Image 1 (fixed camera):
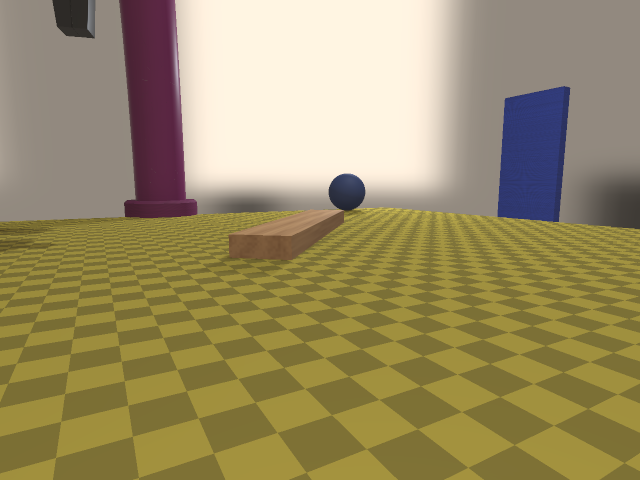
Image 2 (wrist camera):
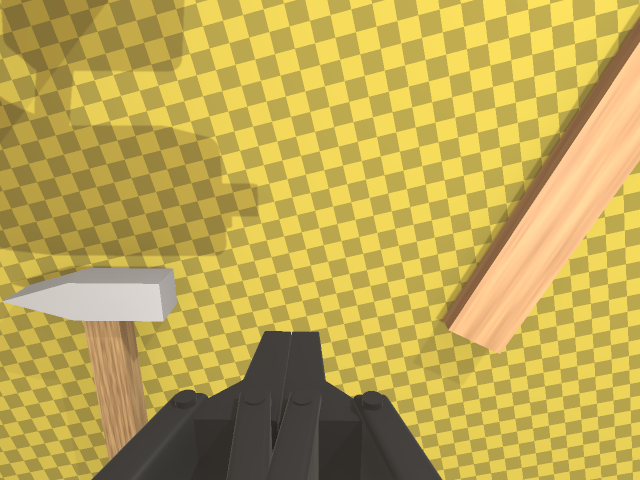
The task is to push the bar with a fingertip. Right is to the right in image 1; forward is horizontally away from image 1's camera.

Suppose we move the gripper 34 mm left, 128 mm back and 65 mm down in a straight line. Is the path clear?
Yes.
